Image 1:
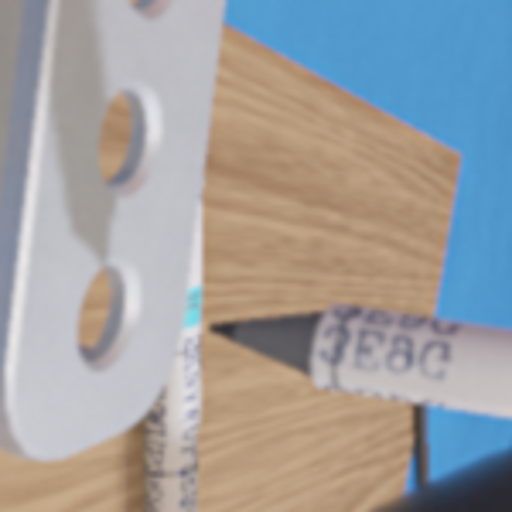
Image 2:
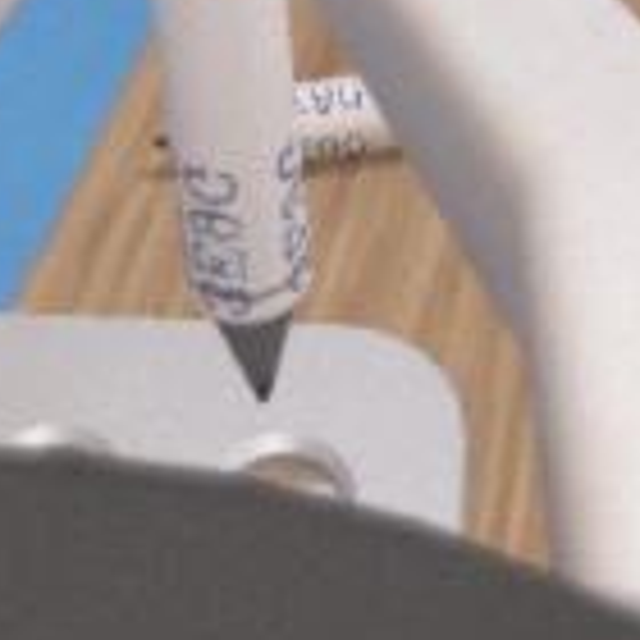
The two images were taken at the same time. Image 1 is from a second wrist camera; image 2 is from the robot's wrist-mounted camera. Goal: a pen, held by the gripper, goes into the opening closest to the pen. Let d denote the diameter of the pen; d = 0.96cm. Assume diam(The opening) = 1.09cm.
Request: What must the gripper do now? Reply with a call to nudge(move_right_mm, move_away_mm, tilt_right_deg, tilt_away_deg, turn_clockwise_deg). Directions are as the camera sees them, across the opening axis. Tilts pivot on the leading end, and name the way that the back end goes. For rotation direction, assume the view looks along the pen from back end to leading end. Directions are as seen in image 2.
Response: nudge(0.2, -0.3, 0, 0, 0)
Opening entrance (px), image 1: (109, 314)
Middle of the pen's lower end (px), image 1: (210, 327)
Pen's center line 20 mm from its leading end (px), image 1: (389, 354)
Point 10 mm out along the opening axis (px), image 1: (200, 328)
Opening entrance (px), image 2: (278, 499)
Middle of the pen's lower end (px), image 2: (264, 398)
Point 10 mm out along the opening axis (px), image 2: (267, 410)
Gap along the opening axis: 11 mm
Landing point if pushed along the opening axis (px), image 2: (275, 496)
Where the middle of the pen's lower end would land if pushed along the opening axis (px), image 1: (111, 312)
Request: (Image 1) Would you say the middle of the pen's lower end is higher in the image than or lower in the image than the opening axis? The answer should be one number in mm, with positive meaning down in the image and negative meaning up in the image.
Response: 0
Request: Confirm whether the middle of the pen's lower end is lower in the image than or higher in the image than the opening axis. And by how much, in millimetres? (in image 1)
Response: 0 mm
